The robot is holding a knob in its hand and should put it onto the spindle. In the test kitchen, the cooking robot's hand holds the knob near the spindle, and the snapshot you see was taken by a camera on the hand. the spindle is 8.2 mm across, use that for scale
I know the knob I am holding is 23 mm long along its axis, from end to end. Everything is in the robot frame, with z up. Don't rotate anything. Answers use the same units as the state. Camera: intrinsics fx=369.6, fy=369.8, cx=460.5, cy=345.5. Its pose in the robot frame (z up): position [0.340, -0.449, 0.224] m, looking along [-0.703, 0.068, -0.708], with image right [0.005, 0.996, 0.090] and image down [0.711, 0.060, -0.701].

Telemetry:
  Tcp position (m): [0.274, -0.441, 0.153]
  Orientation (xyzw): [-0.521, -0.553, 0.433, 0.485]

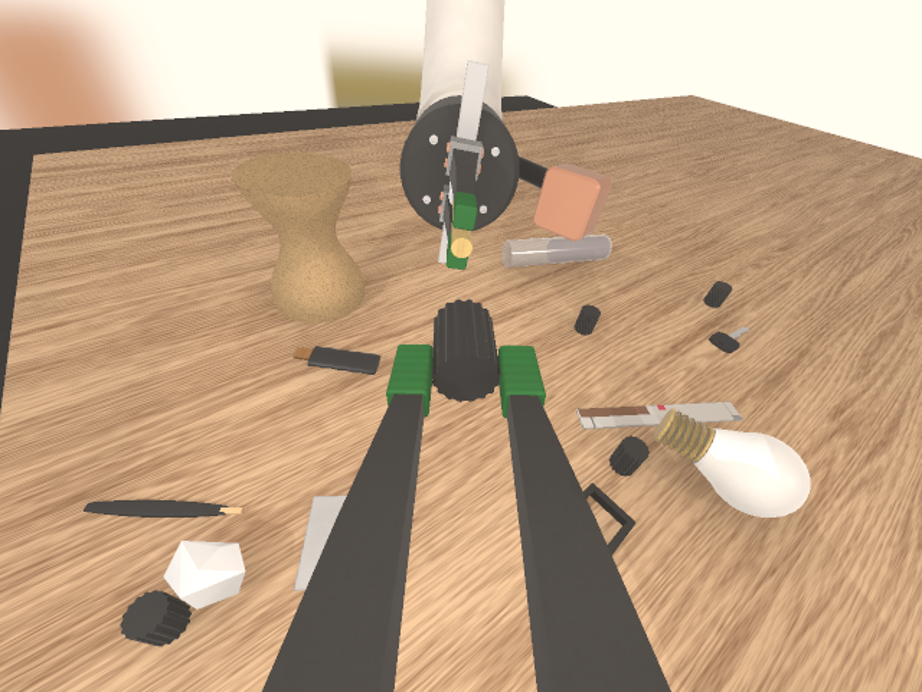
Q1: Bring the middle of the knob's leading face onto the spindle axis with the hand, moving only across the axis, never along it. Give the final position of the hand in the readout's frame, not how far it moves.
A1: [0.274, -0.441, 0.156]
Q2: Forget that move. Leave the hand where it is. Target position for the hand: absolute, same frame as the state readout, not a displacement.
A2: [0.274, -0.441, 0.153]
